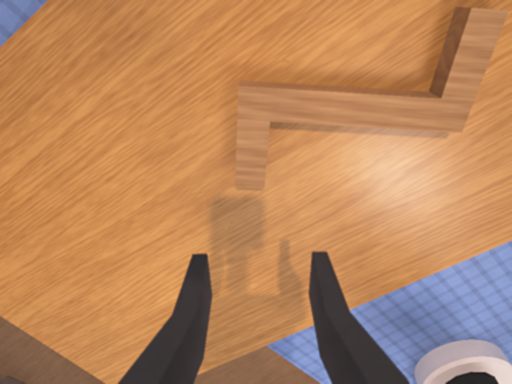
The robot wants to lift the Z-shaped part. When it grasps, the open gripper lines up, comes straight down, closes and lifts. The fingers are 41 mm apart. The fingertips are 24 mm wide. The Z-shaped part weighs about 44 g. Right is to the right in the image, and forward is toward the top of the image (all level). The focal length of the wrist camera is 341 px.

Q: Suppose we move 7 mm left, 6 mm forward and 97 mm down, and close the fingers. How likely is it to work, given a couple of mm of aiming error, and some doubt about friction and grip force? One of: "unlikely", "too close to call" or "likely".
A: too close to call

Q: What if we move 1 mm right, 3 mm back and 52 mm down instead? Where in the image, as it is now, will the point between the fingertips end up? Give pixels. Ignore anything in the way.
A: [260, 211]

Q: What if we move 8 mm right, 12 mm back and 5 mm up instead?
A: [279, 305]
